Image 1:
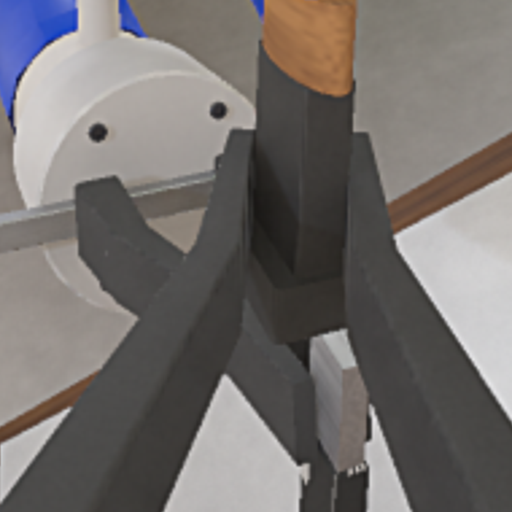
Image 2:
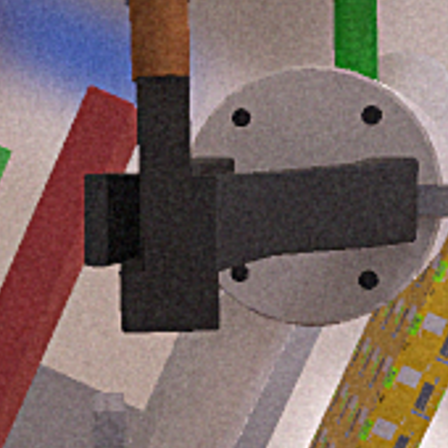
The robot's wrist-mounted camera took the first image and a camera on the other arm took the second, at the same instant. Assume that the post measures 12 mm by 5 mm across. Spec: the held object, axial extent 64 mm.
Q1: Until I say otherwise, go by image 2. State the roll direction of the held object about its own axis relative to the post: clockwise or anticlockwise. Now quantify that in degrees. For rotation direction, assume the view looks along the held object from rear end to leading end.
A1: 1° clockwise
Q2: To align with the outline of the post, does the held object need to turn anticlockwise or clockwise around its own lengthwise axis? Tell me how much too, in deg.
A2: 1° anticlockwise
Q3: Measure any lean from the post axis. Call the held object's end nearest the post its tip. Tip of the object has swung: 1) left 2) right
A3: 2
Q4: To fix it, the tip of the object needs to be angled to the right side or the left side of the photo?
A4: It needs to be angled to the left side.
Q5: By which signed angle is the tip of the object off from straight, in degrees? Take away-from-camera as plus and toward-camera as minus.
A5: +2°
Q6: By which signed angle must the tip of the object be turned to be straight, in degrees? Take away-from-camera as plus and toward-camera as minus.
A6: -2°
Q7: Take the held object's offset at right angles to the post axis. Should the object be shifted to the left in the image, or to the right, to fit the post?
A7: It should be shifted to the left.
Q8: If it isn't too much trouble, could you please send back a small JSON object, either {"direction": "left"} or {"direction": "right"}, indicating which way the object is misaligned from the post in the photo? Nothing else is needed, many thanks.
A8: {"direction": "right"}
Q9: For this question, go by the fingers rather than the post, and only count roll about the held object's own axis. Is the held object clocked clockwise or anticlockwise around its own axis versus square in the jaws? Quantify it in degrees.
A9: 24° anticlockwise
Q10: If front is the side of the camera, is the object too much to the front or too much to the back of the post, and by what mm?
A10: Too much to the back, 2 mm.
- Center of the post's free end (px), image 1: (340, 340)
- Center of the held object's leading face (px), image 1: (292, 291)
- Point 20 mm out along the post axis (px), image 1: (345, 237)
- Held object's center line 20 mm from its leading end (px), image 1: (298, 176)
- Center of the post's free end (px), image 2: (109, 401)
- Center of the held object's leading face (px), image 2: (167, 318)
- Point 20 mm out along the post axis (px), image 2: (109, 280)
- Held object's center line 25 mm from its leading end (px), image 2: (163, 166)
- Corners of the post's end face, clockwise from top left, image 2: (94, 392), (124, 392), (125, 411), (93, 411)
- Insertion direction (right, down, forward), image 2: [0.00, 1.00, 0.06]
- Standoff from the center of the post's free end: 14 mm
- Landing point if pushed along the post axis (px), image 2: (167, 399)
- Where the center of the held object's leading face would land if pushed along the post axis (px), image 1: (290, 363)
